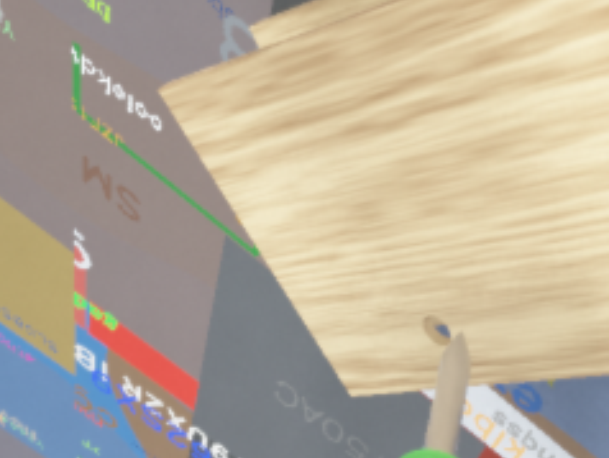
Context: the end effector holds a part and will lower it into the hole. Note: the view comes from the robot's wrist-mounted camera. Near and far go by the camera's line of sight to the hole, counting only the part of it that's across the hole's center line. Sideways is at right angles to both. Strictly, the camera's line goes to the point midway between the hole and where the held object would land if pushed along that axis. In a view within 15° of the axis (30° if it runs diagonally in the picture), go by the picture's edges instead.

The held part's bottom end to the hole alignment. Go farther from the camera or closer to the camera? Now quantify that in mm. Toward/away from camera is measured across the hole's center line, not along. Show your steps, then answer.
Tip at (461, 332), hole at (437, 330)
Gap along the axis ≈ 2.9 mm
Pushed straight in, it lands at (468, 323)
Its miss has a component of 27.8 px closer to the camera
Scale that way ≈ 3.63 px/mm
Offset = 27.8 / 3.63 = 7.7 mm
Final answer: 7.7 mm farther

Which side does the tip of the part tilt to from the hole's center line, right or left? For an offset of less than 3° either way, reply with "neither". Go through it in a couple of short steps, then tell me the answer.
Tip at (461, 332)
30 mm back along its center line: (441, 441)
If it were straight, that would be at (376, 432)
The difference has a component of 54.7 px right
At about 6.4 px/mm, that's 54.7 / 6.4 = 8.5 mm
Its back end leans asin(8.5 / 30) = 16° that way, so its tip points left
Final answer: Left
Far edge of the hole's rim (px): (430, 339)
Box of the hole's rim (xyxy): [422, 315, 451, 345]
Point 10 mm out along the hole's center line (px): (410, 361)
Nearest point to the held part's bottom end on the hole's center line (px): (429, 339)
